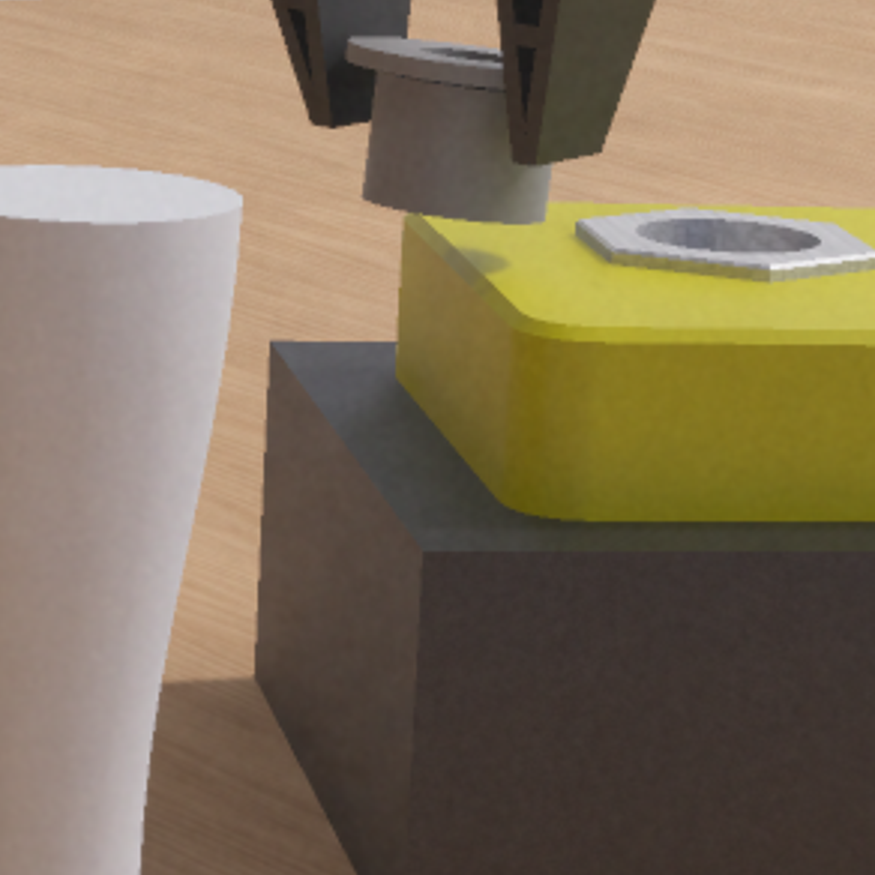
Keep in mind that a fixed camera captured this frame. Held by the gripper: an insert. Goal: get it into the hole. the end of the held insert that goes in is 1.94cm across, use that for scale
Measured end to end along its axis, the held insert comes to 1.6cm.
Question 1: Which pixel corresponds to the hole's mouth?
(727, 235)
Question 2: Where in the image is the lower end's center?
(453, 208)
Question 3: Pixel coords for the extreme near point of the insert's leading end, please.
(450, 219)
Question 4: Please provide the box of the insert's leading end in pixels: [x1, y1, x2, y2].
[361, 192, 544, 224]
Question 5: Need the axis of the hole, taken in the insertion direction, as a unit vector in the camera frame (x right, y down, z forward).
[-0.06, 0.98, 0.17]
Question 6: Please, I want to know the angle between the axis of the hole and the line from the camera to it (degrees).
79.9
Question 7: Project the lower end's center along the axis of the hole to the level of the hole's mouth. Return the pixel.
(451, 242)
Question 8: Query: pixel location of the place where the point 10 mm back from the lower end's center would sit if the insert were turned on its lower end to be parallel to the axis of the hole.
(458, 113)
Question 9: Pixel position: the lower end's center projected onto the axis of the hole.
(730, 202)
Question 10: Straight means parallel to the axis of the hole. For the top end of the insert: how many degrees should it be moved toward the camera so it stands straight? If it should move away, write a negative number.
+3.2°
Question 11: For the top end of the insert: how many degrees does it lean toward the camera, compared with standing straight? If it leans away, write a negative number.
-3.2°
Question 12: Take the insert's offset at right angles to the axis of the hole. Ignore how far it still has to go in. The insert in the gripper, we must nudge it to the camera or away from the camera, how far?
Away from the camera, 14.0 mm.
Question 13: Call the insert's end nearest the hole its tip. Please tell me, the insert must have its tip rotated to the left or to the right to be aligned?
To the right.
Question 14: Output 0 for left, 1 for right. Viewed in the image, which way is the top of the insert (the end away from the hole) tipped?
1
